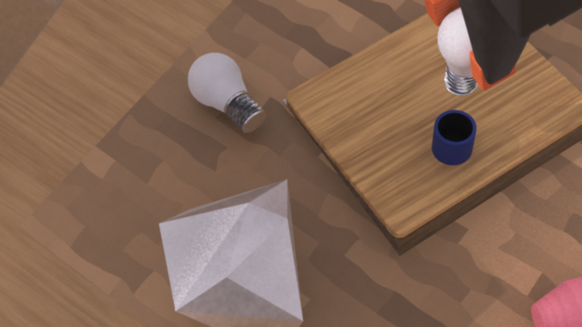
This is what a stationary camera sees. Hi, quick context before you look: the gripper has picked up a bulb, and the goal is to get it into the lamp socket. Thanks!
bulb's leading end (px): (460, 83)
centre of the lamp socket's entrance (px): (455, 127)
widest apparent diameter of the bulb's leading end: 33 px
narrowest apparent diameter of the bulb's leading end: 26 px
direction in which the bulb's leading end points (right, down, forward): [0.04, 0.52, 0.85]
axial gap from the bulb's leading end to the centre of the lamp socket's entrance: 14.2 mm
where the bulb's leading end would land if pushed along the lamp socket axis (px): (456, 106)
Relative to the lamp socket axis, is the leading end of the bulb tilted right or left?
left
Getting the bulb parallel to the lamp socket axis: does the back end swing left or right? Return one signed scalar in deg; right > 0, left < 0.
-2
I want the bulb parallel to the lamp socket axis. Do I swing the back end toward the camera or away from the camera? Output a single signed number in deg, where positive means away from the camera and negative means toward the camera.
-1
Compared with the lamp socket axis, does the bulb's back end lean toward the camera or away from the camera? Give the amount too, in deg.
away, 1 degree
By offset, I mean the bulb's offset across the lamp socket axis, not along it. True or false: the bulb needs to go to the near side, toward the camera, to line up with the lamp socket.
True
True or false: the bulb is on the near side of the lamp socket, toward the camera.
False
